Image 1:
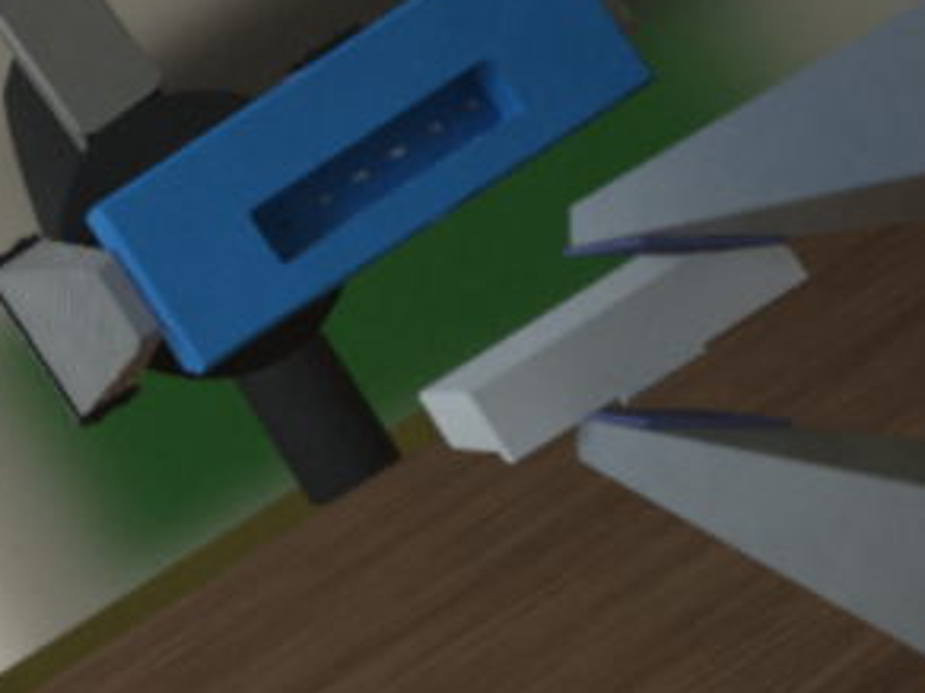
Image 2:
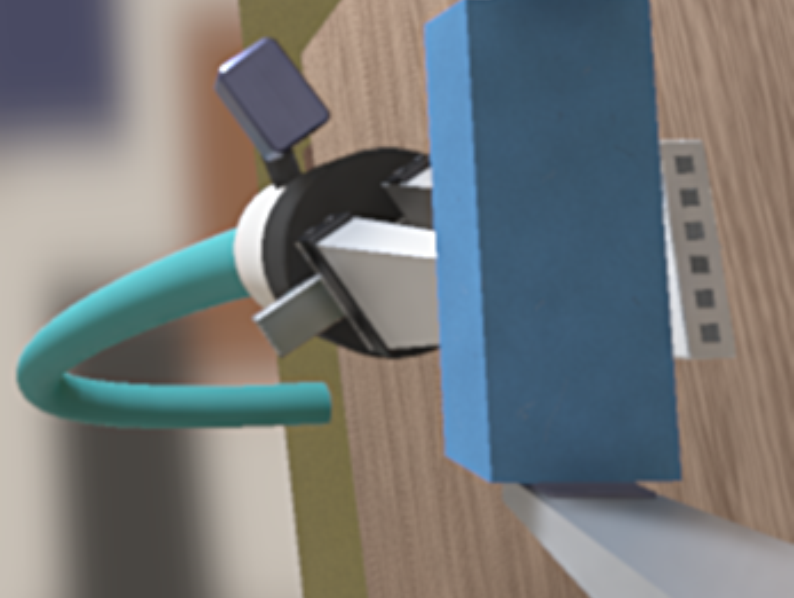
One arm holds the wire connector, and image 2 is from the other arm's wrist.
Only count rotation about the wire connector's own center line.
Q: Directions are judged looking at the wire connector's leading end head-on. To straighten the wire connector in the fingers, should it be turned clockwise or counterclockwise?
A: counterclockwise

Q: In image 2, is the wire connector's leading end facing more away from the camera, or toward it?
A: toward

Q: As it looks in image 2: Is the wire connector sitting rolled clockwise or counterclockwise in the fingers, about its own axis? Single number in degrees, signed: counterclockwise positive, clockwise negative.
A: -31

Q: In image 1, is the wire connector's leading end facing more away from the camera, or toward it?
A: away
